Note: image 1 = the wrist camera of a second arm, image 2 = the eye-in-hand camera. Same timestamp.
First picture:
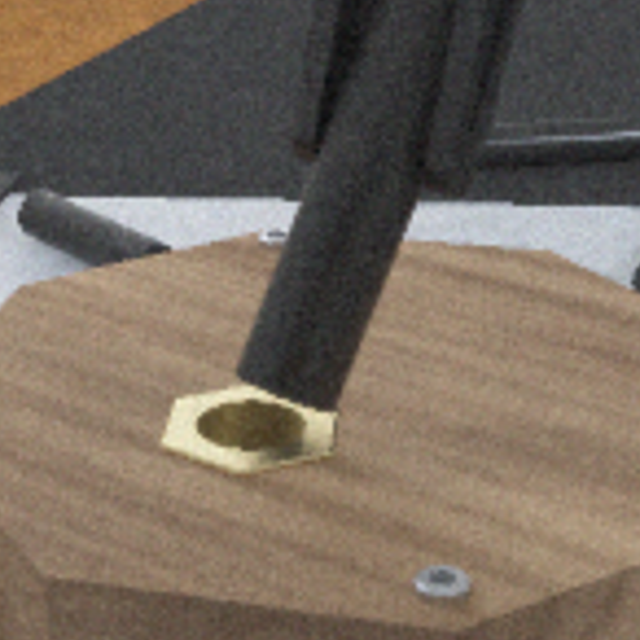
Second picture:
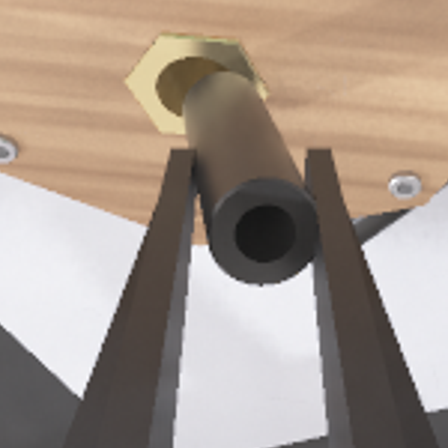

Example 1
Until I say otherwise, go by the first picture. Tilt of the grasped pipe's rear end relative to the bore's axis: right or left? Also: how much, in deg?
right, 21.2°
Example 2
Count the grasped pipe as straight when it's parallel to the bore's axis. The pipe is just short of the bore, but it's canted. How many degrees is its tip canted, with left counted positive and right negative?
+21.2°
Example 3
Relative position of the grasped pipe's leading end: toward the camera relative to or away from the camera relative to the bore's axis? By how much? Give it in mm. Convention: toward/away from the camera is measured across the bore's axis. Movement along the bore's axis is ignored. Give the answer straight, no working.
toward, 2.4 mm
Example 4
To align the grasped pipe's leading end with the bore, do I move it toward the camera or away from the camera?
away
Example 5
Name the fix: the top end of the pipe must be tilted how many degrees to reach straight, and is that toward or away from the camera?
17.2 degrees toward the camera
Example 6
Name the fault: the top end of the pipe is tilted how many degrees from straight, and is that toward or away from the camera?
17.2 degrees away from the camera
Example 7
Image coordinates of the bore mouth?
(250,424)
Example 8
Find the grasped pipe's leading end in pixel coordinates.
(284,392)
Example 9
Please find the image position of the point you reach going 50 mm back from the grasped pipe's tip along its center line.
(427,28)
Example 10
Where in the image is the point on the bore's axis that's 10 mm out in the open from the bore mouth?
(250,357)
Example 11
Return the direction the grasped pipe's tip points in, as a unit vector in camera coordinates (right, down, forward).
[-0.35, 0.92, 0.16]
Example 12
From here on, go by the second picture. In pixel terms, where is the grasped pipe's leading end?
(222,111)
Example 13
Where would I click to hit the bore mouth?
(197,89)
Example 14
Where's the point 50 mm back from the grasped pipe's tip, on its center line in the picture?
(258,214)
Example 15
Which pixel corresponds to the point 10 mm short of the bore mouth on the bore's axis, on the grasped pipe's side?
(191,126)
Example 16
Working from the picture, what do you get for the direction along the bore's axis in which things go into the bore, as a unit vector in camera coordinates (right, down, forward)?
[0.05, -0.68, 0.73]
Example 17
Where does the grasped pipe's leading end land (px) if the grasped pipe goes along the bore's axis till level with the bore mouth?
(225,89)
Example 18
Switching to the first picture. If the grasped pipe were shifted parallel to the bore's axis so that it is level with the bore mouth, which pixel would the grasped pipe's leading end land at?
(284,432)
